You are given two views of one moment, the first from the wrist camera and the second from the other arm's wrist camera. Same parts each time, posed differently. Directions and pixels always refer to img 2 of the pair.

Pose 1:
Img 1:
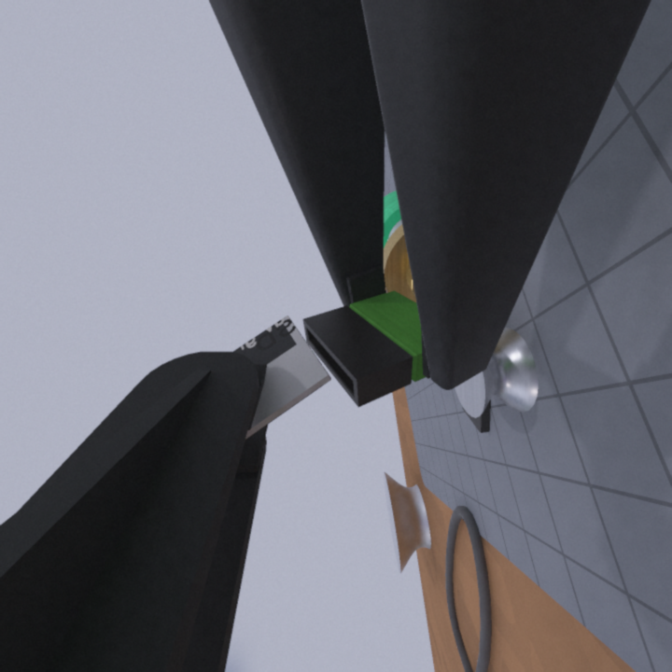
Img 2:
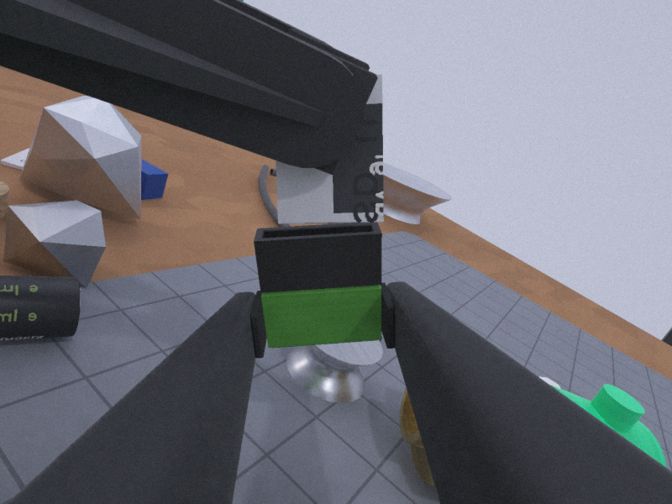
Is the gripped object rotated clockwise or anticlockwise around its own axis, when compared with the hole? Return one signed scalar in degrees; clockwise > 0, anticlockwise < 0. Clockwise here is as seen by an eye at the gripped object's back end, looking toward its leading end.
9
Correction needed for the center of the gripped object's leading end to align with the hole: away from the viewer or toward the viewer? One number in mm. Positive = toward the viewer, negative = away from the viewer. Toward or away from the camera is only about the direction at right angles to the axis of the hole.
-4
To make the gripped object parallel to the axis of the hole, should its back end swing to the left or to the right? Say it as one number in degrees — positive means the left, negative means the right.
2
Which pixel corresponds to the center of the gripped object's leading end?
(330, 223)
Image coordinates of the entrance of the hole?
(317, 230)
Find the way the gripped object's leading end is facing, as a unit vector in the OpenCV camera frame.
[0.02, 0.99, 0.10]

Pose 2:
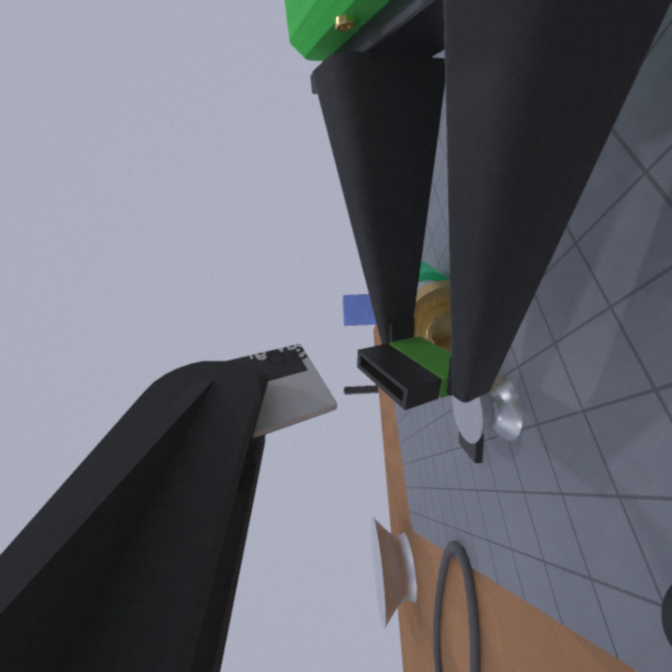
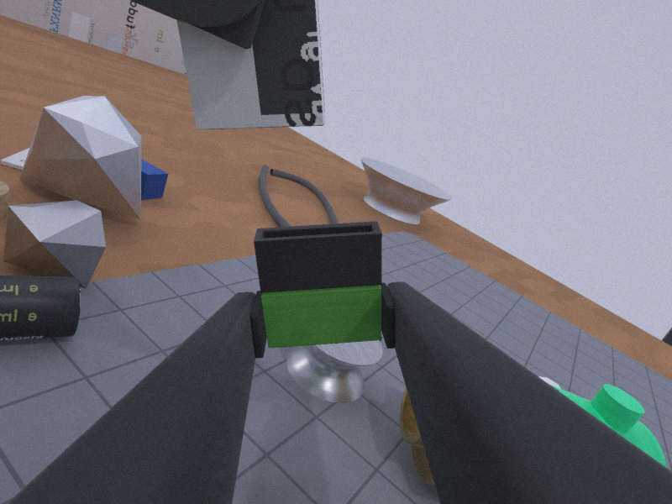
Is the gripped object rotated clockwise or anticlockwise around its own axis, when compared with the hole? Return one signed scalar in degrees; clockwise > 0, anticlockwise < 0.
14
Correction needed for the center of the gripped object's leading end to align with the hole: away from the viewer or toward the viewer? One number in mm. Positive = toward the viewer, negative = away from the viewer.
-13
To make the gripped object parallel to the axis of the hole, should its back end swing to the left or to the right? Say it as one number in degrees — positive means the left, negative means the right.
-1
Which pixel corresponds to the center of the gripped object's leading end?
(260, 127)
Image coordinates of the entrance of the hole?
(317, 230)
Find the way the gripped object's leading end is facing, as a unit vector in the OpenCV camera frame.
[0.06, 0.91, 0.40]

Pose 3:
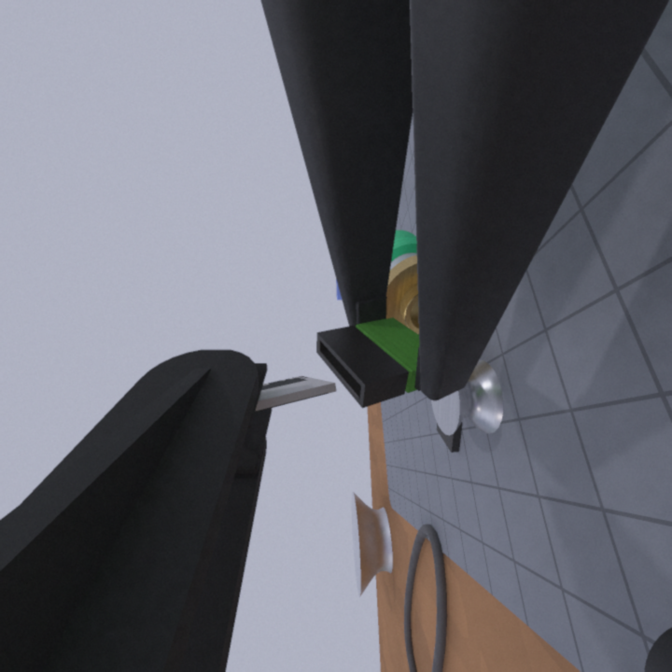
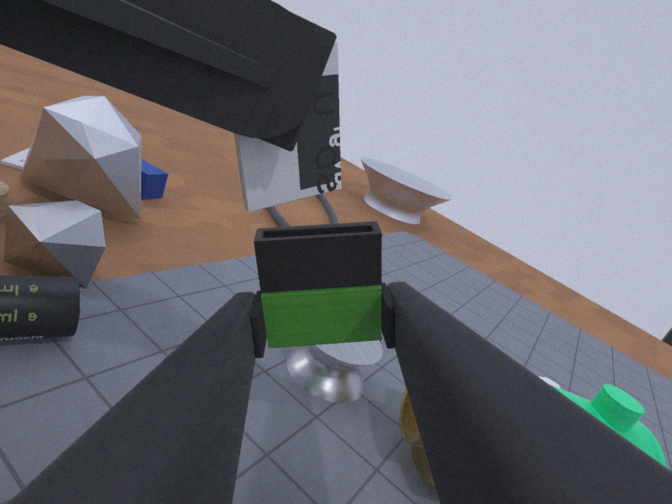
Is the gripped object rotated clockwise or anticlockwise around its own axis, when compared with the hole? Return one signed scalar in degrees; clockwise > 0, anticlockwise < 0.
-30
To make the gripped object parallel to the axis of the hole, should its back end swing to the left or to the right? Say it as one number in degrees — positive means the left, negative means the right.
0
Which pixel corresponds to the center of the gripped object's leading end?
(295, 198)
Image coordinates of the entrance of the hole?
(317, 230)
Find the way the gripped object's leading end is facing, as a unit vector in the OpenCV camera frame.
[0.03, 0.88, 0.47]

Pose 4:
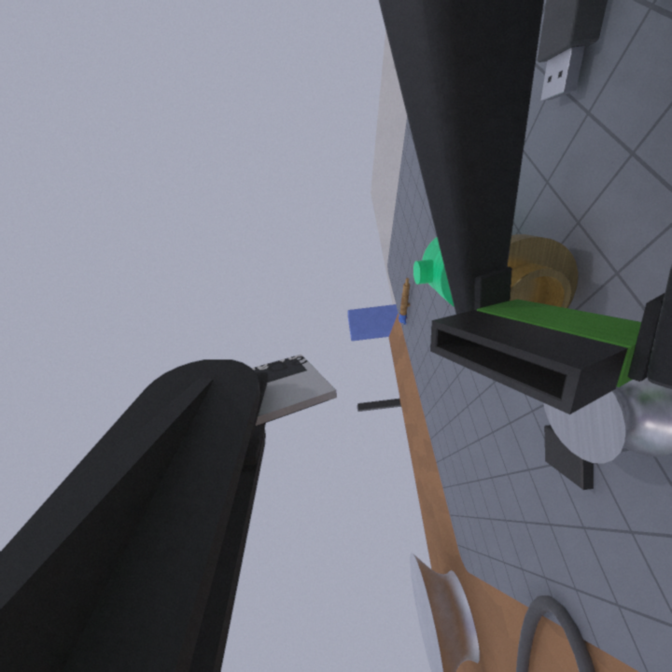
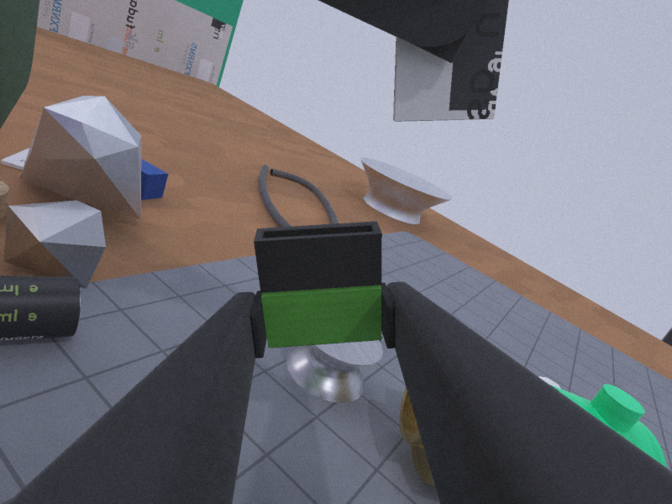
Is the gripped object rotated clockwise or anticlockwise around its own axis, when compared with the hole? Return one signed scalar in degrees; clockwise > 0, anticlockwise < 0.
0
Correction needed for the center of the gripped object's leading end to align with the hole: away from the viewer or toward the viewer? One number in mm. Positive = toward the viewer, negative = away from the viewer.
15
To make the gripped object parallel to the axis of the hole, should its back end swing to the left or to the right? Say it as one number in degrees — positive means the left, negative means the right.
1
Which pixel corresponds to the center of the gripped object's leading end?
(443, 120)
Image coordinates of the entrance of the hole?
(317, 230)
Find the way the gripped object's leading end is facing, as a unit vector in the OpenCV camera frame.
[0.02, 0.92, 0.40]

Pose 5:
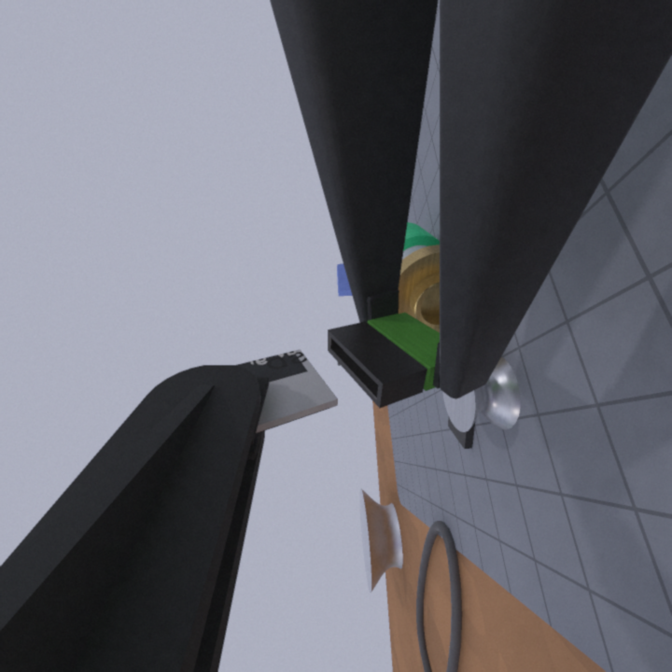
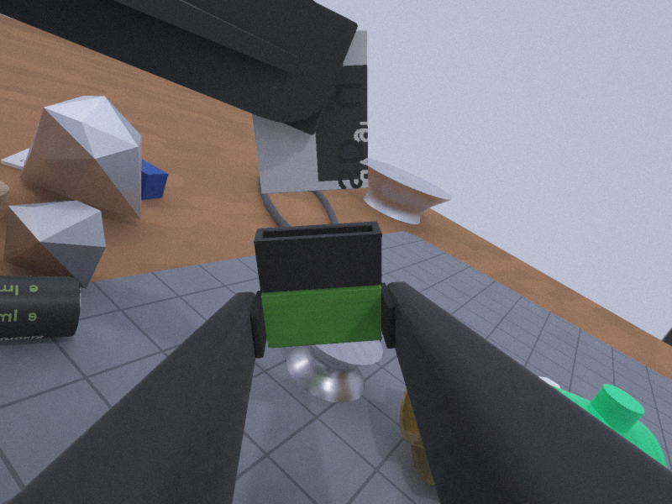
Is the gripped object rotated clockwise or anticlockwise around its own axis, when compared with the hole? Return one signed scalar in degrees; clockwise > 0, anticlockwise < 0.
0
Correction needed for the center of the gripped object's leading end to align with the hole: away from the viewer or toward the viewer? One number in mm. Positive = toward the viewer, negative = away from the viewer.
0
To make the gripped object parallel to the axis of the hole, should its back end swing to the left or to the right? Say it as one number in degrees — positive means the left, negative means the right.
0
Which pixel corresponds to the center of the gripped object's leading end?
(315, 189)
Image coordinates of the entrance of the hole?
(317, 230)
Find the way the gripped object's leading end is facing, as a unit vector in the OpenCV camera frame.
[0.04, 0.90, 0.44]

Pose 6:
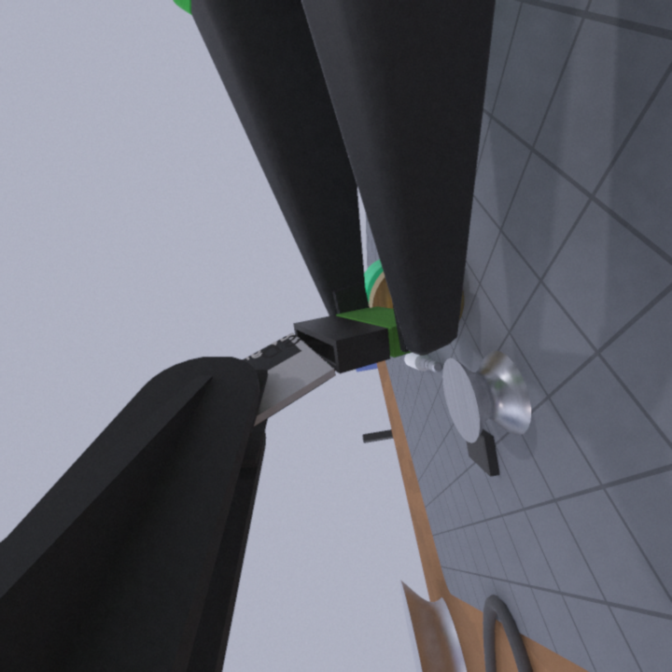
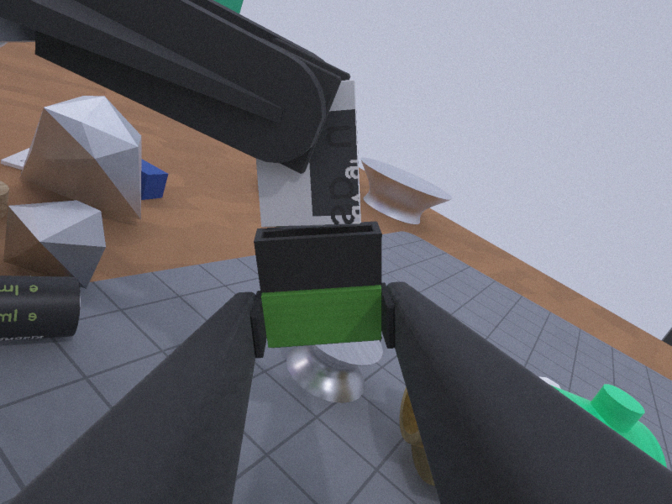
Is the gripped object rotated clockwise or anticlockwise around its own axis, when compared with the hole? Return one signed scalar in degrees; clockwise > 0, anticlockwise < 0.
12
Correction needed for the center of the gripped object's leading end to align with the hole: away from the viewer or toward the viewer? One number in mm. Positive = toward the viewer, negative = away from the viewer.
1
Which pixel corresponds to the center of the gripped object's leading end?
(310, 225)
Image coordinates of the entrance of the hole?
(317, 230)
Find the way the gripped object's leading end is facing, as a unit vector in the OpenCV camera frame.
[0.05, 0.99, 0.16]
